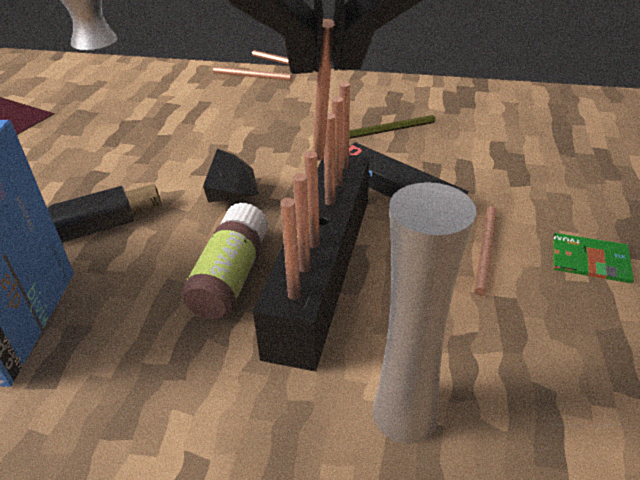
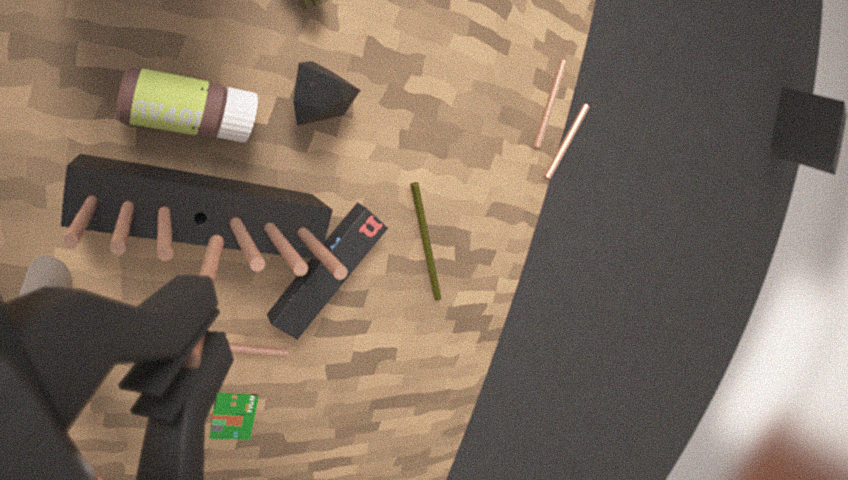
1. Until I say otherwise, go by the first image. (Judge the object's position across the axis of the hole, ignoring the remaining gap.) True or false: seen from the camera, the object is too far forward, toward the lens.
False

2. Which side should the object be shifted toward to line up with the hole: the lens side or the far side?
the lens side

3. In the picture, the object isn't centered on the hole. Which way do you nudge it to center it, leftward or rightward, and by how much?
Rightward, 1.0 mm

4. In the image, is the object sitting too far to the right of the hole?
No

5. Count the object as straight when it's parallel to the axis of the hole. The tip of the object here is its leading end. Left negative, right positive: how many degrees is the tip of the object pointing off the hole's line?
-3.9°

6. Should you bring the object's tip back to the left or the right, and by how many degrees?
The right, 3.9°

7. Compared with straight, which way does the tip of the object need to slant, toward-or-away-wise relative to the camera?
Toward the camera
